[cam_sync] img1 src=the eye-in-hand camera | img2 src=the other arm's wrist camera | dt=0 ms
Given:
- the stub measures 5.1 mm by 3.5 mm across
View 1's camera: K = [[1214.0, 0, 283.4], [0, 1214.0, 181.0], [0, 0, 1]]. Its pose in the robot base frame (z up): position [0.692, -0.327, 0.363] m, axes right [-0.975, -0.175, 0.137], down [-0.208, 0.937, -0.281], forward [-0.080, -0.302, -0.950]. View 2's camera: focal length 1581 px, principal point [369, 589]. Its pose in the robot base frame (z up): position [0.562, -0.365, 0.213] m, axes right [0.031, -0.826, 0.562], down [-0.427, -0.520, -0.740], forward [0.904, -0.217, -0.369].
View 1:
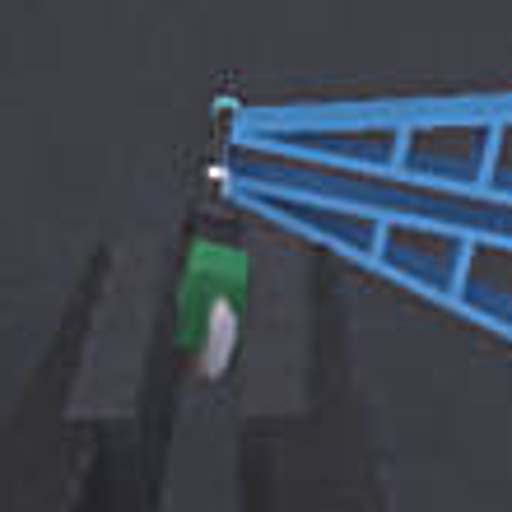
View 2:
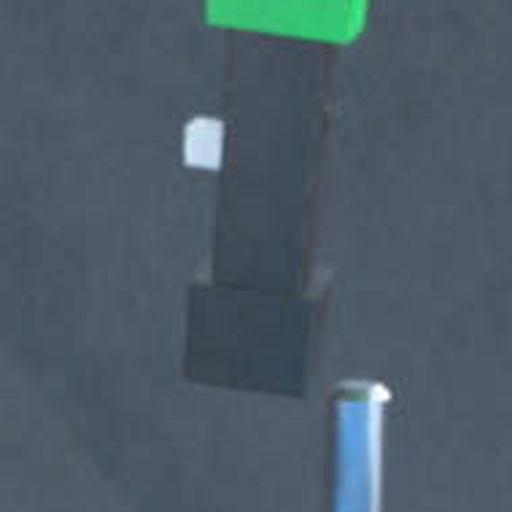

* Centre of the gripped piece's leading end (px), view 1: [207, 235]
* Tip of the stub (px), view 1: [217, 184]
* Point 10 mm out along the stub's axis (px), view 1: [215, 202]
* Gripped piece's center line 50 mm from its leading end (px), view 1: [219, 332]
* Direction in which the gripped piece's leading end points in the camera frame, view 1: [-0.09, -0.19, 0.98]
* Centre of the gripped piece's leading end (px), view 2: [254, 372]
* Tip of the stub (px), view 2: [358, 384]
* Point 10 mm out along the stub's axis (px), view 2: [362, 264]
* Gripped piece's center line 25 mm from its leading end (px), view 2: [283, 58]
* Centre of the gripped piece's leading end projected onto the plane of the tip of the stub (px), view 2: [254, 380]
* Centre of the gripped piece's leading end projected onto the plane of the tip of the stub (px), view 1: [207, 234]
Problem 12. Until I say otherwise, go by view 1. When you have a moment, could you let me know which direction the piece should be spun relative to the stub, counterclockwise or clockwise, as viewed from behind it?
Counterclockwise
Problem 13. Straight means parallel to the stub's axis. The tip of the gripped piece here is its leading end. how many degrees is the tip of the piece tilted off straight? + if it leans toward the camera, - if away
-5°
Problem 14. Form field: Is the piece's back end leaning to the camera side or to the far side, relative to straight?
The back end leans 5° to the camera side.
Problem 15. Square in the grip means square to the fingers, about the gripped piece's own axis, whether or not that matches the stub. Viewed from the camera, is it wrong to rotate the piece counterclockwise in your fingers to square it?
No
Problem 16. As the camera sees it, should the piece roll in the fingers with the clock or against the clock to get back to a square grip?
against the clock
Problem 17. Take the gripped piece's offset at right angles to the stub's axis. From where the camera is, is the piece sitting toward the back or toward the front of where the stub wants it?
back
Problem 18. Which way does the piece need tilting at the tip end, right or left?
Right
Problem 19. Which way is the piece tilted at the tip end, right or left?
Left
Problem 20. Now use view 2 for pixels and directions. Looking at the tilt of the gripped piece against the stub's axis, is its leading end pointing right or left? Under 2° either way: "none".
Left
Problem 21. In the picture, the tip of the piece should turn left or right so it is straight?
right
